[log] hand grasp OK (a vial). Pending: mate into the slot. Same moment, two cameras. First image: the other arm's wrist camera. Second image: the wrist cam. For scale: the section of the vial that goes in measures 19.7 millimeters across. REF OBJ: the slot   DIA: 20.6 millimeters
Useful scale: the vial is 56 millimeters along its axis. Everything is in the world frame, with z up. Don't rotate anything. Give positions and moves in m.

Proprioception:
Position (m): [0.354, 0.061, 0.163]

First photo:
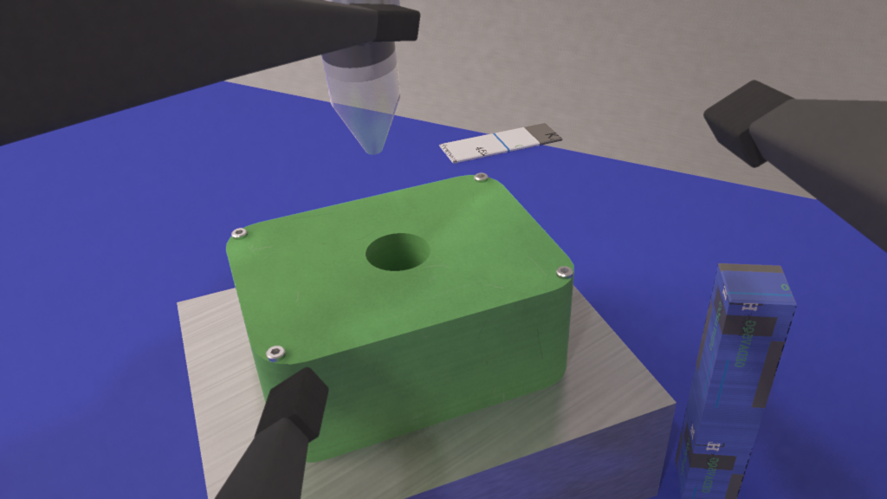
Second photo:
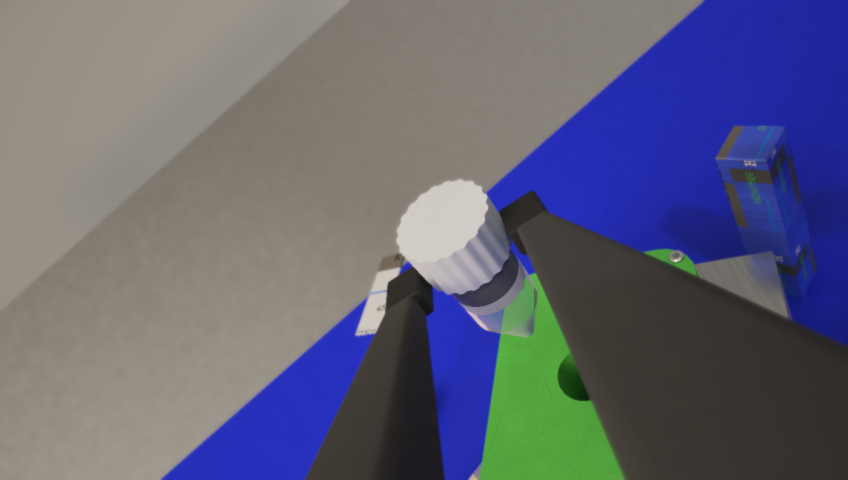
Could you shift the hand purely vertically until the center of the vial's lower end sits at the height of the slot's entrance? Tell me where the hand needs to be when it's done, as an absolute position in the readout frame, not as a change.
[0.354, 0.061, 0.129]

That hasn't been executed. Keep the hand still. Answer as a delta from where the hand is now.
[0.000, 0.000, 0.000]
